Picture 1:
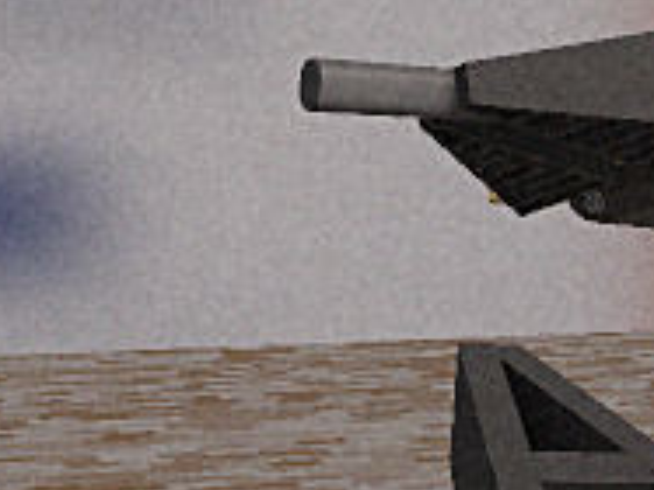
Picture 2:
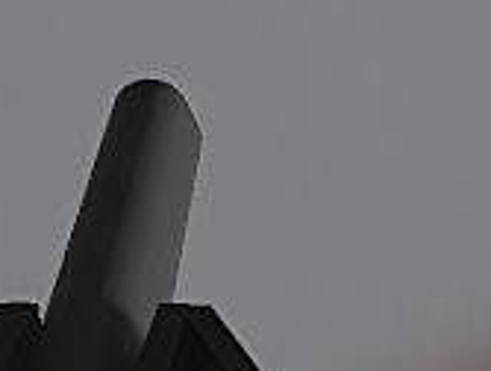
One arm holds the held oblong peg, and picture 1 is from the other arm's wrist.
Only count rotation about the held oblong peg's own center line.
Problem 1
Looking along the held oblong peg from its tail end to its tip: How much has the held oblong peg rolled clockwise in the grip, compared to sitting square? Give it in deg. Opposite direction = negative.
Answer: -21
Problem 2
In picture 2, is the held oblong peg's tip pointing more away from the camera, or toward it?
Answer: Away
